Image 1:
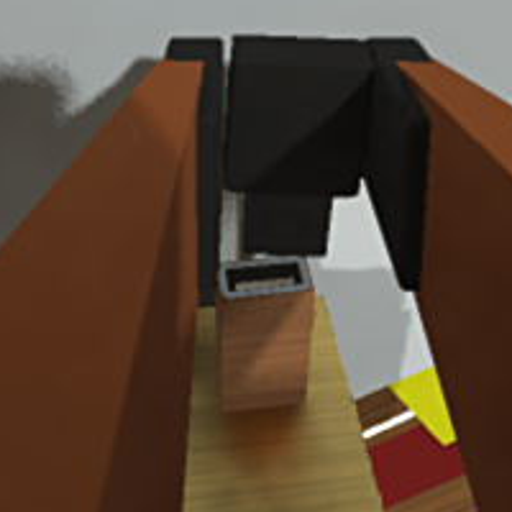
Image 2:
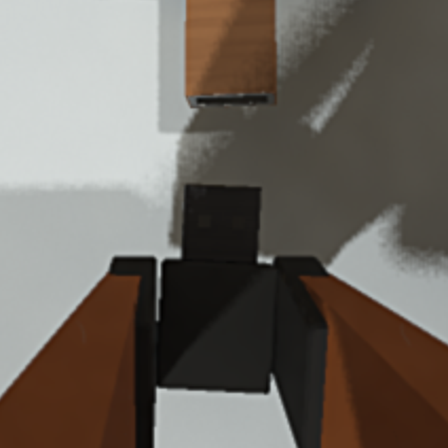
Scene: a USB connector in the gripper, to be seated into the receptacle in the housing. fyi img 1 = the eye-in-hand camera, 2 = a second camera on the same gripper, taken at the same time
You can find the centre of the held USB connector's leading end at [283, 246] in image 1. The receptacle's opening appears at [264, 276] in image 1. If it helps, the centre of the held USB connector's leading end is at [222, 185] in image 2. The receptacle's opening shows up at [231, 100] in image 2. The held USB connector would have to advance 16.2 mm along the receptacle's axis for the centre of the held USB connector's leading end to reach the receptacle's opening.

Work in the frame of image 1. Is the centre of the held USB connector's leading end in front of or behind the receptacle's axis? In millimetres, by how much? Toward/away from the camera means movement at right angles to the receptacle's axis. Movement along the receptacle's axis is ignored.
8.1 mm in front
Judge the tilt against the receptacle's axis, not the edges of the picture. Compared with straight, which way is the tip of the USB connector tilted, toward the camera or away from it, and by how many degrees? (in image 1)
Toward the camera, 7°
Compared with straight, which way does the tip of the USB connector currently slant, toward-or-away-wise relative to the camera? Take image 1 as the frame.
Toward the camera
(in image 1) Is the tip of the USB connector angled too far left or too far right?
Too far left
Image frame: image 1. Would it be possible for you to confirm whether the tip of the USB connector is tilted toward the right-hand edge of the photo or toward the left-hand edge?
It is tilted toward the left-hand edge.
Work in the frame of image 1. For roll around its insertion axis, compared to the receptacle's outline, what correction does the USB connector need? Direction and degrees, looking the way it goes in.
Counterclockwise 8°
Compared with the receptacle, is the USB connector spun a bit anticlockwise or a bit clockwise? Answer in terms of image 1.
clockwise
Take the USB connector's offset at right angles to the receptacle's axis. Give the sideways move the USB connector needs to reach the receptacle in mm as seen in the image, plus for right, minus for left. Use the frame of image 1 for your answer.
-2.7 mm
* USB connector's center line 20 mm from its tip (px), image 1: [294, 129]
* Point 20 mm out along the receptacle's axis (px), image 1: [266, 186]
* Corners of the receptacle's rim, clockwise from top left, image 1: [224, 269], [298, 261], [304, 284], [228, 292]
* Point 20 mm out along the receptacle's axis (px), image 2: [231, 216]
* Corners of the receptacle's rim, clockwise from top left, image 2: [194, 97], [267, 94], [267, 102], [197, 105]
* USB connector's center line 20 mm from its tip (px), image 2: [215, 311]
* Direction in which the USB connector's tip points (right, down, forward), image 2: [0.05, -1.00, -0.04]
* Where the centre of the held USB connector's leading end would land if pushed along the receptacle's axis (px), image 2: [222, 85]
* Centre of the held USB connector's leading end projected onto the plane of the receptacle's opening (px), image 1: [279, 319]
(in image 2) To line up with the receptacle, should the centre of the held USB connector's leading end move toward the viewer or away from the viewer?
Away
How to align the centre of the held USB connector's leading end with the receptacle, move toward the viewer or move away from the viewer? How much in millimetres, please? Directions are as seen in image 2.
8.4 mm away
